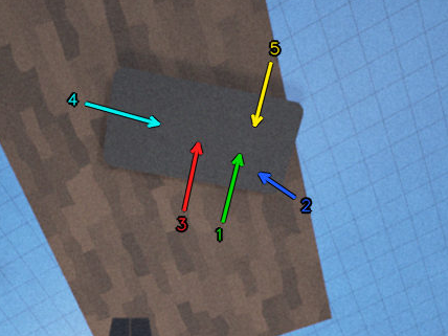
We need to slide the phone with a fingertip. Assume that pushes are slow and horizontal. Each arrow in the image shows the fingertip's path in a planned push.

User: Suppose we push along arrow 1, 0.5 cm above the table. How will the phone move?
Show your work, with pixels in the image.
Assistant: The push goes from (223, 221) to (239, 155).
In the image, it goes mostly up.
The center of mass is at (201, 135).
The push's line passes right of the center of mass.
Pushing up, right of the center of mass, turns it counterclockwise.
Answer: It slides, and turns counterclockwise by about 20° (seen from above).
